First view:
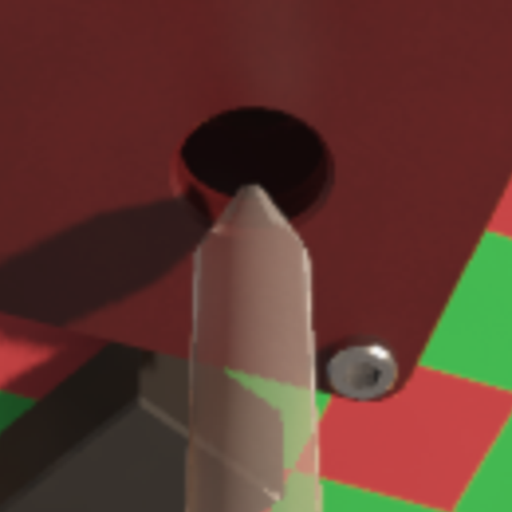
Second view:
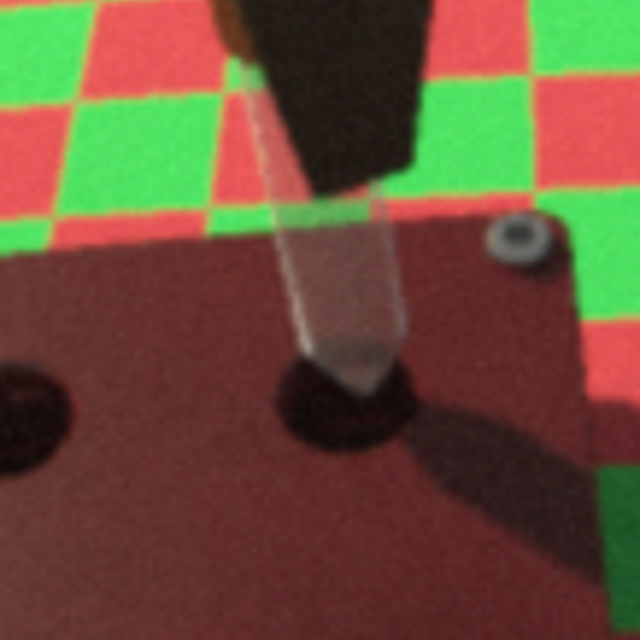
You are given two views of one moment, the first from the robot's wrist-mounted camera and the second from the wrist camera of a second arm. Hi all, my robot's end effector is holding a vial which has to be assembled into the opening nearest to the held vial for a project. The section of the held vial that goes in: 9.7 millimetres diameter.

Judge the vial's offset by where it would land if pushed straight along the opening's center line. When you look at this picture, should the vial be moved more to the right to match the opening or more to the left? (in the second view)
left
